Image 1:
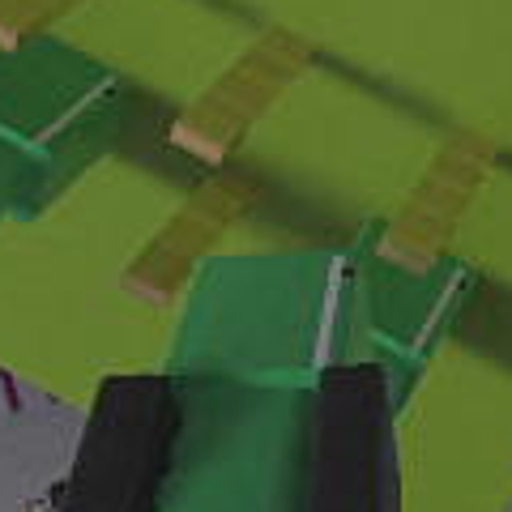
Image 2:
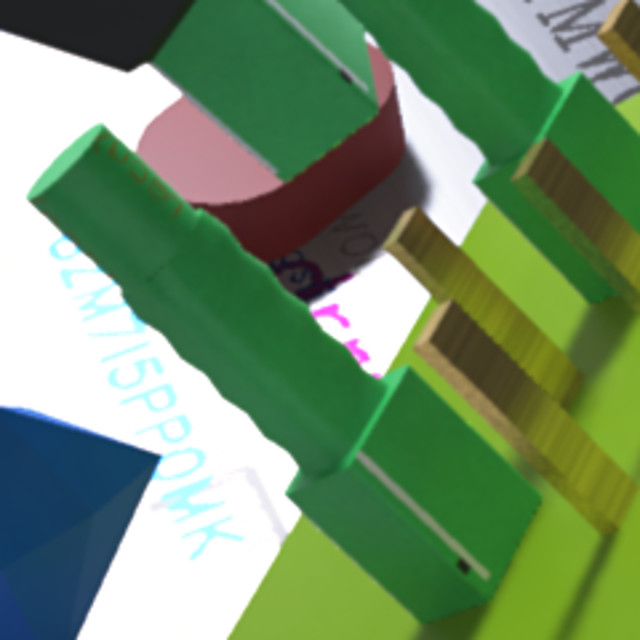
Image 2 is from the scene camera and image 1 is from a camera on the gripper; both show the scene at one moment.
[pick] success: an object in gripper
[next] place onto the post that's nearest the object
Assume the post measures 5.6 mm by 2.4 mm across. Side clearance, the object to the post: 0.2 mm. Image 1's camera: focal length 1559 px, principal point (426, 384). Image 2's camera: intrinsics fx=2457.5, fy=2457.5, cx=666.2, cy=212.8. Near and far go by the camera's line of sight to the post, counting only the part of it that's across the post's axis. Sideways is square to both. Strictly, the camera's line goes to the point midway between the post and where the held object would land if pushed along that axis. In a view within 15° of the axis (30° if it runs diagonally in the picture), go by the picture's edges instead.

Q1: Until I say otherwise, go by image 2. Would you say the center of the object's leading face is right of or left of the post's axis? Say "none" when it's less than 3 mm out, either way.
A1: right
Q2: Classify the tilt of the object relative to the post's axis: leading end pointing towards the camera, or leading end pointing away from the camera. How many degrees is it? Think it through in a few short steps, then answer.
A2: If it were straight, the object would be seen about 78° from end-on
It's seen about 62° from end-on
Its tail end leans 78 - 62 = 16° towards the camera, so its leading end points away from the camera
Answer: away, 16°
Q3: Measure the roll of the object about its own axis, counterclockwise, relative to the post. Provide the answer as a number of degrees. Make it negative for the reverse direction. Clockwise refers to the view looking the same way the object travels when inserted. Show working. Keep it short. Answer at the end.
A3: Across its leading end, its midline runs from (277, 140) to (373, 67)
Matched to the post, that would run from (281, 119) to (370, 88)
So it's rolled about 28° counterclockwise
Answer: 28
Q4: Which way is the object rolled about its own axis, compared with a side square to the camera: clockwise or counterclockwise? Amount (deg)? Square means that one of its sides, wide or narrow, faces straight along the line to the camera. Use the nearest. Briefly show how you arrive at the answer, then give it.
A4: Across its leading end, its midline runs from (277, 140) to (373, 67)
Square to the camera, that would run from (282, 150) to (367, 57)
So it's rolled about 21° clockwise
Answer: clockwise, 21°
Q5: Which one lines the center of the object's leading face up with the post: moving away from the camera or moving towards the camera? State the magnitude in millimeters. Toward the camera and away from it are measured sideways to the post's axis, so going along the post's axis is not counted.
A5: towards, 0.7 mm
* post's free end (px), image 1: (403, 256)
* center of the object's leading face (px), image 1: (287, 308)
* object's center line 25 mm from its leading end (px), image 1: (250, 469)
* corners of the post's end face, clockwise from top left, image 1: (383, 234), (432, 261), (423, 278), (374, 252)
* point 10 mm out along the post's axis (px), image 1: (370, 307)
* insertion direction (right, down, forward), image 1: [0.30, -0.55, 0.78]
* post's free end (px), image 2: (432, 323)
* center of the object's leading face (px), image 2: (325, 104)
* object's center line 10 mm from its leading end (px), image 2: (248, 35)
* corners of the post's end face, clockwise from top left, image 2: (436, 306), (452, 299), (428, 340), (412, 348)
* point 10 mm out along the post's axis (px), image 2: (357, 248)
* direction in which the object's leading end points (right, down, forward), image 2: [0.58, 0.57, 0.58]
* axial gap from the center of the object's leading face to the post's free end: 21.3 mm
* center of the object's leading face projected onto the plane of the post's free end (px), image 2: (486, 267)
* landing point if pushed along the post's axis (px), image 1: (367, 197)
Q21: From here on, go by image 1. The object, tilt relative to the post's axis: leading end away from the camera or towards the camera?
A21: away
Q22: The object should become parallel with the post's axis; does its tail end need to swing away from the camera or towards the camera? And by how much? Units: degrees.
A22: away, 11°
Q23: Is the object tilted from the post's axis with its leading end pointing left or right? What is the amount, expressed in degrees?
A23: left, 11°
